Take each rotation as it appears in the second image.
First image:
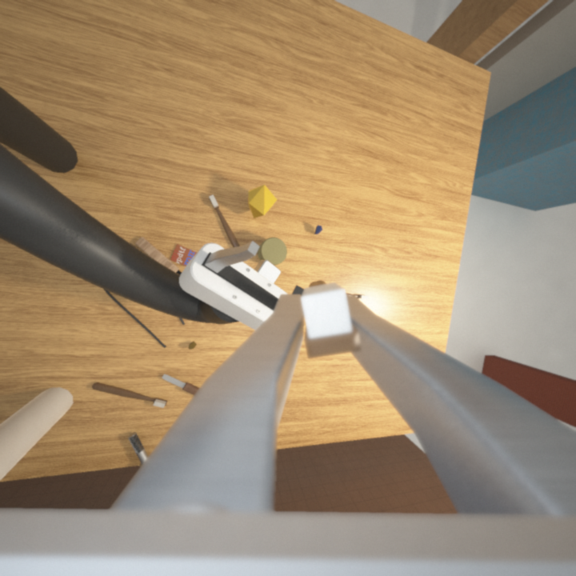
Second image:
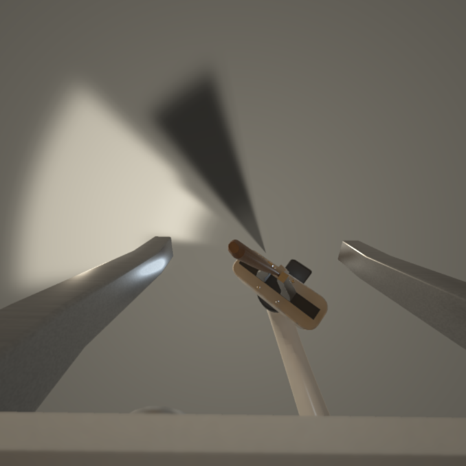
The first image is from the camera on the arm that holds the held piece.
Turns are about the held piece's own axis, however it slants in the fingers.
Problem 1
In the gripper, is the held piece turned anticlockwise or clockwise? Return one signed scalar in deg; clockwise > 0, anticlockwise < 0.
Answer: +12.9
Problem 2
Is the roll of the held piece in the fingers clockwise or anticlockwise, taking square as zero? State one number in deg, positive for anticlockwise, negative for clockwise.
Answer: -12.9
